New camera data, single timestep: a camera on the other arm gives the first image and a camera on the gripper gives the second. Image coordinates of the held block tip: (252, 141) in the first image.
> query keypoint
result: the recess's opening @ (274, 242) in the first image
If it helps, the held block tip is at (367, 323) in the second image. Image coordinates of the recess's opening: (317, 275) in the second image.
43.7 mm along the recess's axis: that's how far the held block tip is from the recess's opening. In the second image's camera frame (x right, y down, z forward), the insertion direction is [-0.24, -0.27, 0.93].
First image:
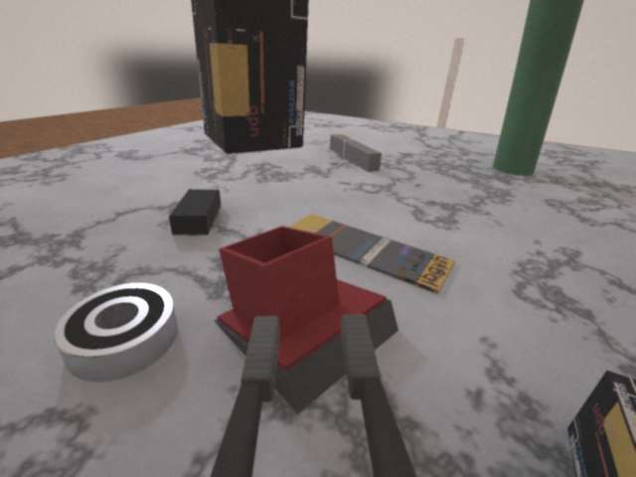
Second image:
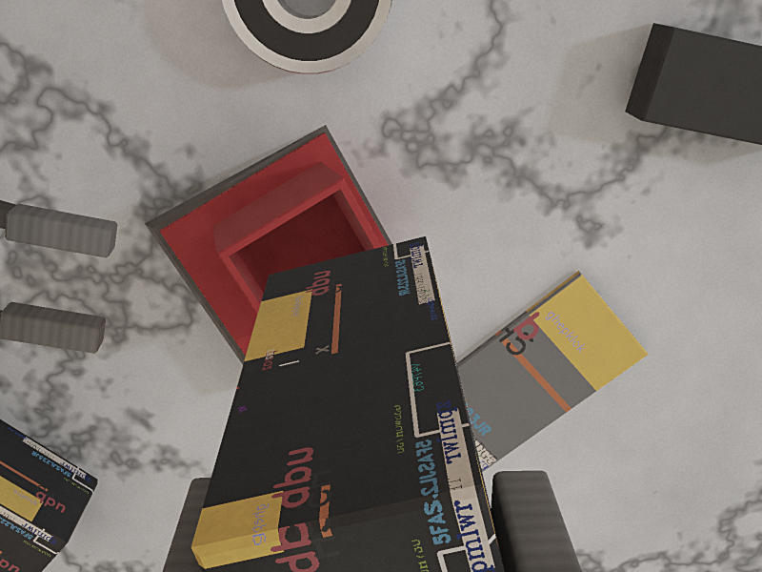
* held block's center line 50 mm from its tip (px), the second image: (369, 485)

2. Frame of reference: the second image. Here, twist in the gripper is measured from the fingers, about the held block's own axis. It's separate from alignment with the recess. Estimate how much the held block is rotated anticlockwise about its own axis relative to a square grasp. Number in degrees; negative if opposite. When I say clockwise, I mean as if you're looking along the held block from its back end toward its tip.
13.8
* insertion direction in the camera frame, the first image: [0.13, 0.94, 0.31]
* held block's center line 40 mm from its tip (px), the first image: (248, 27)
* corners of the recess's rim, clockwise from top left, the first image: (224, 247), (281, 227), (325, 237), (264, 263)
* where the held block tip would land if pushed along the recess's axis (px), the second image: (328, 268)
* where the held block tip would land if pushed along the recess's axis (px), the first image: (270, 241)

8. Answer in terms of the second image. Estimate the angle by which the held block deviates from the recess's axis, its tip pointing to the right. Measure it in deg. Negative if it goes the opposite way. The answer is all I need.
12.4

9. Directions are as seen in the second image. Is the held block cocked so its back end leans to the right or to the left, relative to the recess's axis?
left

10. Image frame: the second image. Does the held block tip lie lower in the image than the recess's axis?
no

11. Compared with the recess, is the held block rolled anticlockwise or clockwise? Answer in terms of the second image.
clockwise

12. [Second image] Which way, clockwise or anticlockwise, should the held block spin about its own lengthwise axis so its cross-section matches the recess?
anticlockwise

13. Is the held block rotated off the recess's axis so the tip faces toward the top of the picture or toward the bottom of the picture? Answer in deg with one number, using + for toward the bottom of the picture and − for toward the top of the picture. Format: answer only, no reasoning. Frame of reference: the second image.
-7.5

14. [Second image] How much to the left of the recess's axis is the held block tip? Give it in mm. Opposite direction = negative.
-3.0
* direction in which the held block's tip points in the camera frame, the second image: [-0.02, -0.41, 0.91]
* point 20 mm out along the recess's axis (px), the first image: (266, 198)

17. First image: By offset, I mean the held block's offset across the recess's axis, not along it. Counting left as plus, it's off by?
1.8 mm

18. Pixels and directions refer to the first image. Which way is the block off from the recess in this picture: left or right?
left
